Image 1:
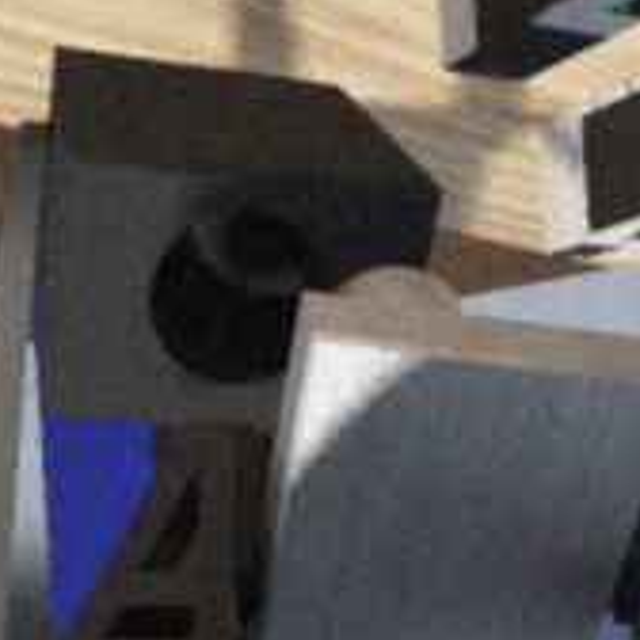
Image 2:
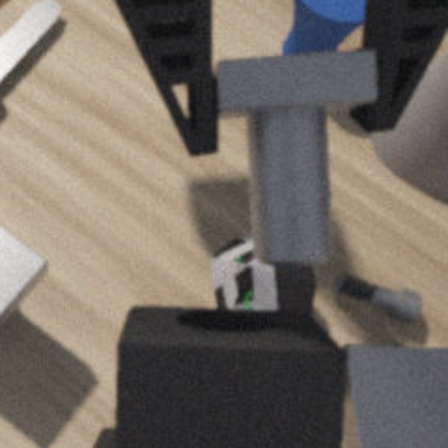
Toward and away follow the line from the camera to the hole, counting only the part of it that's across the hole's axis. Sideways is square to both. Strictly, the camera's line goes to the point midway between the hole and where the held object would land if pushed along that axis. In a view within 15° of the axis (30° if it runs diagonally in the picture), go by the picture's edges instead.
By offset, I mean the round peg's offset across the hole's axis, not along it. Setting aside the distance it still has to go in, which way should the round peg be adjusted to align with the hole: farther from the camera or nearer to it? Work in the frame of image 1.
Nearer

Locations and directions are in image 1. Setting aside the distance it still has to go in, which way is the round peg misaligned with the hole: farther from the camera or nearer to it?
Farther

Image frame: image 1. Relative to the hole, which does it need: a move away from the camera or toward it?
toward

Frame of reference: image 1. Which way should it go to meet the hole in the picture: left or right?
Left

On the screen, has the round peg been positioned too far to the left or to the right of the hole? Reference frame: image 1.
It has been positioned too far to the right.

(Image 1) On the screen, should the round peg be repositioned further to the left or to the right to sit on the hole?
It should be repositioned further to the left.

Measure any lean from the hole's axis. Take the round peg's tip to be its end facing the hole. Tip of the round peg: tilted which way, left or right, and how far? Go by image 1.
5° to the right

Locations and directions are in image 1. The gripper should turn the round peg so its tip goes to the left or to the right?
So the tip goes to the left.
